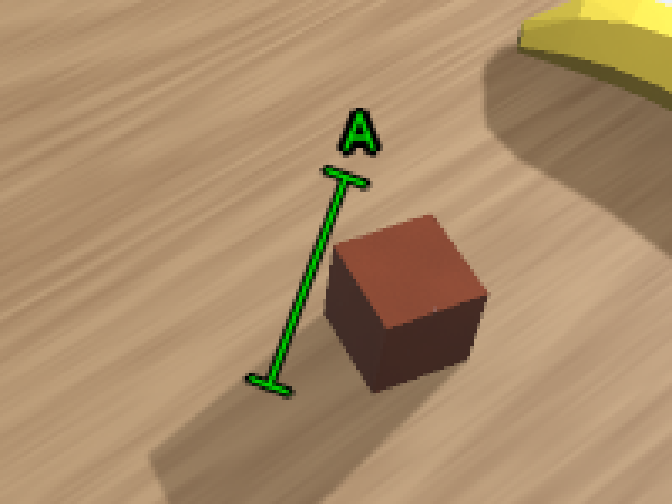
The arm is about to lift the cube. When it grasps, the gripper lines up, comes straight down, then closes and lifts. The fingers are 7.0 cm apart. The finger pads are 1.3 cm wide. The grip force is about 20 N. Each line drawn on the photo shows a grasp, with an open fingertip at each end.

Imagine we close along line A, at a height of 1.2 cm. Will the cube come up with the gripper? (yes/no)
no
